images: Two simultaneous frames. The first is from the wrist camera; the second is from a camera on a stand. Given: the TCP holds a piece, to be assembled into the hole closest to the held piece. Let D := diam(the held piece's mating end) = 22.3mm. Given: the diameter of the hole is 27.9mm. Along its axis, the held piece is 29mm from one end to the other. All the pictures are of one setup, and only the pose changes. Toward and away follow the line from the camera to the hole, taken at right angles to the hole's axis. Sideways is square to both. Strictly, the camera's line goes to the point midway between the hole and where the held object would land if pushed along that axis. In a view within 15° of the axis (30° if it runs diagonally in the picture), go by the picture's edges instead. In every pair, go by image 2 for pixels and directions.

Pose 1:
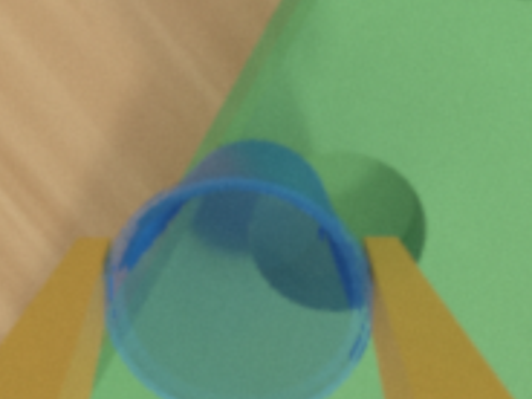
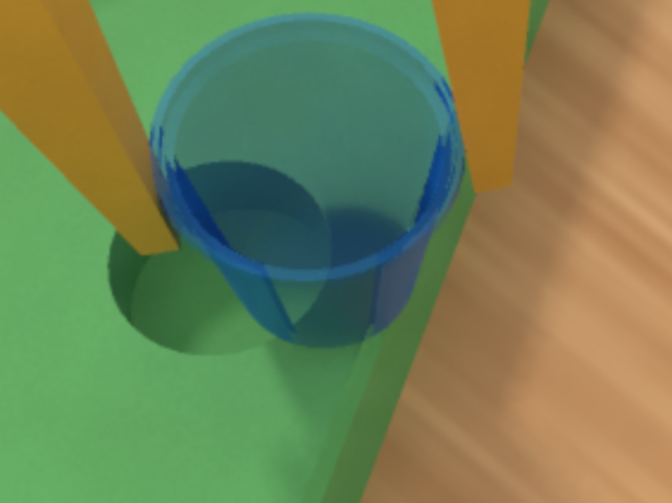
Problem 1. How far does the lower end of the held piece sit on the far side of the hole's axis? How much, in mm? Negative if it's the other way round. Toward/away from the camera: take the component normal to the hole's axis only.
-7.6
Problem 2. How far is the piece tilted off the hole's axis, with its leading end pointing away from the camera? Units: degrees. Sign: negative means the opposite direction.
3
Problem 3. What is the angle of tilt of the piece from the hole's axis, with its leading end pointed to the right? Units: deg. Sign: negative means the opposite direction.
-5
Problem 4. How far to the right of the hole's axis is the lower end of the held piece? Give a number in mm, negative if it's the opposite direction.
11.7
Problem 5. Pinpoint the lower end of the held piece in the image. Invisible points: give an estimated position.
(326, 268)
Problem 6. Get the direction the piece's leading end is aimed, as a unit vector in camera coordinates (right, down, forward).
[-0.09, 0.40, 0.91]

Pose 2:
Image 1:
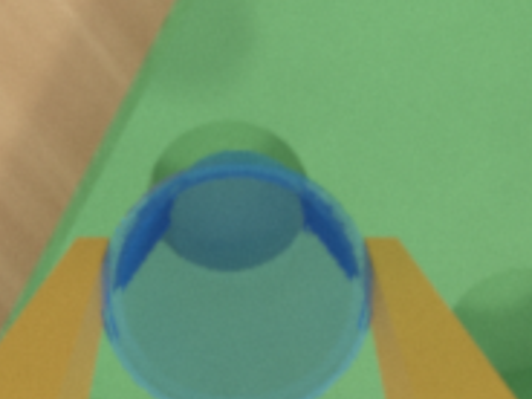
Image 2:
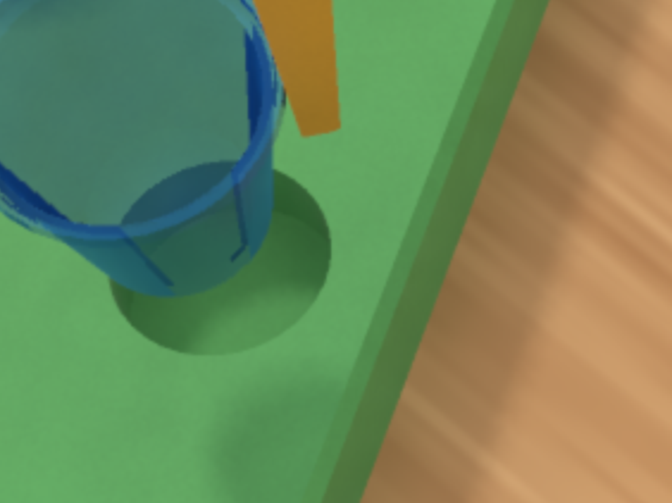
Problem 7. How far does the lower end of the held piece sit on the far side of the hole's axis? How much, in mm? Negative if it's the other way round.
-4.2
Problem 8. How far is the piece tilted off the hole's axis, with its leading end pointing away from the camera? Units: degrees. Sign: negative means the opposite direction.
5
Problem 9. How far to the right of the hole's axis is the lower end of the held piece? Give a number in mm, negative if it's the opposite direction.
-2.5
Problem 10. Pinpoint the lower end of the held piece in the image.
(176, 209)
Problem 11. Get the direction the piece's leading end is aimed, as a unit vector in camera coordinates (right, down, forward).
[-0.01, 0.33, 0.94]
